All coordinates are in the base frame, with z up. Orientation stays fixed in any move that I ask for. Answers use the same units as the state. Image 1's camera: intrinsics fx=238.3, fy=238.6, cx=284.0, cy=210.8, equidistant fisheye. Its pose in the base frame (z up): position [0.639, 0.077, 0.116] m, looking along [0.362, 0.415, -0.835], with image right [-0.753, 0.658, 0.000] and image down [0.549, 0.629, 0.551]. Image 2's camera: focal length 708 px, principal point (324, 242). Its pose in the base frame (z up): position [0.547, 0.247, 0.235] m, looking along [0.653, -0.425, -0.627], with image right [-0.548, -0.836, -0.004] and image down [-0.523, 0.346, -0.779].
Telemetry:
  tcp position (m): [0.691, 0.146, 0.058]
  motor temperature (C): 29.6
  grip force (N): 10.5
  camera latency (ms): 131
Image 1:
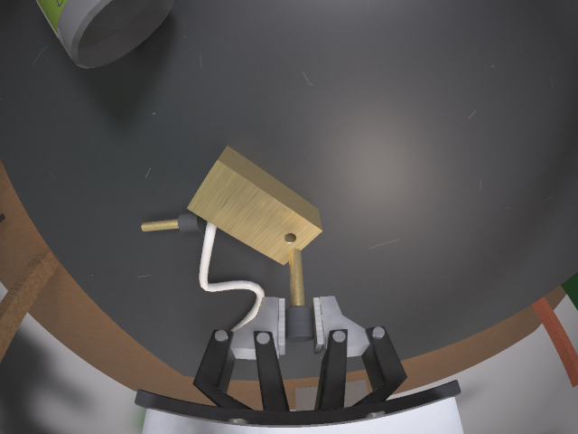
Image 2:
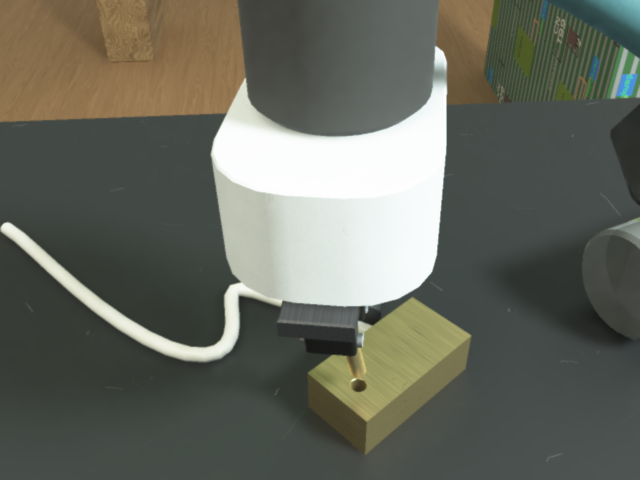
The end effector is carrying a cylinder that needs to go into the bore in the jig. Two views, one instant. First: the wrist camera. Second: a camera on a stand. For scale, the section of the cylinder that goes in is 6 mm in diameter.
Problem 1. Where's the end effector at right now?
[0.691, 0.146, 0.058]
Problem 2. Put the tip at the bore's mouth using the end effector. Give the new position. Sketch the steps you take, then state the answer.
Now at [0.691, 0.146, 0.058]
Move by [0.001, -0.001, -0.010]
x: 0.691 + 0.001 = 0.692
y: 0.146 - 0.001 = 0.145
z: 0.058 - 0.010 = 0.048
Answer: [0.692, 0.145, 0.048]
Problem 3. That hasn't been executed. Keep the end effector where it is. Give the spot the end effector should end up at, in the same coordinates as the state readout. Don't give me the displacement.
[0.691, 0.146, 0.058]
